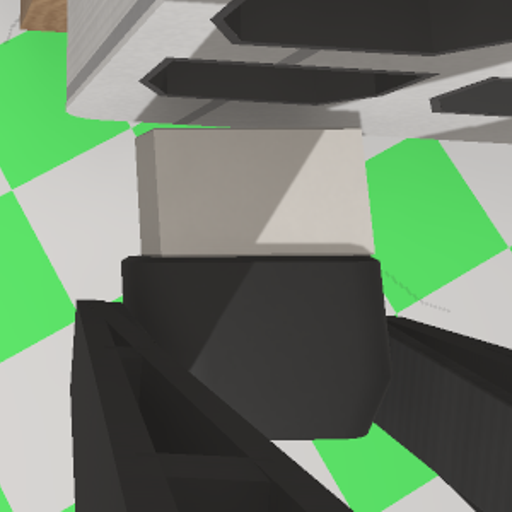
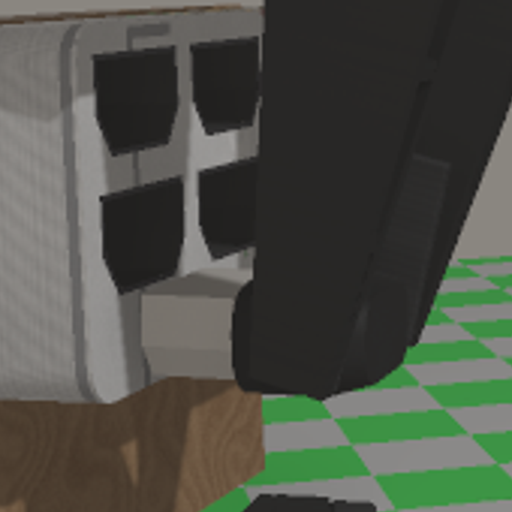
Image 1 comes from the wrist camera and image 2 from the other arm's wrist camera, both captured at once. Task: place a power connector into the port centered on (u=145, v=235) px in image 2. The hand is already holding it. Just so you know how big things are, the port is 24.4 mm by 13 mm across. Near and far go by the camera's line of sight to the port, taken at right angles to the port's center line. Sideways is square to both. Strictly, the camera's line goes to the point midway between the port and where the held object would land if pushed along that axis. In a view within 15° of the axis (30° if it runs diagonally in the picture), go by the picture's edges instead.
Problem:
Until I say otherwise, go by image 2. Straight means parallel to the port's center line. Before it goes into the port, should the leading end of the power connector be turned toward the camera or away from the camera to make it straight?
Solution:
away
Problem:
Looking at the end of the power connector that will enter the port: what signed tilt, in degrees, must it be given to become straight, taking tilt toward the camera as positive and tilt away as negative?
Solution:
-4°
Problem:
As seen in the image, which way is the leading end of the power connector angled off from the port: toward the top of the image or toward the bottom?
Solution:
top
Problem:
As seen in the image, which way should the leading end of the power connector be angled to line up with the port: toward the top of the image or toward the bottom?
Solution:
bottom
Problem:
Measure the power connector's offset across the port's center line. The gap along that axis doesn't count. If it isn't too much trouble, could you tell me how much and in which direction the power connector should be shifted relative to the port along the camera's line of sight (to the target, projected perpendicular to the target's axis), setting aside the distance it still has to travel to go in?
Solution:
4.0 mm toward the camera
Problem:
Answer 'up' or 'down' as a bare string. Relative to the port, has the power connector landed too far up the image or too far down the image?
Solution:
down
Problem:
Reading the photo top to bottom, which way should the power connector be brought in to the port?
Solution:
Toward the top
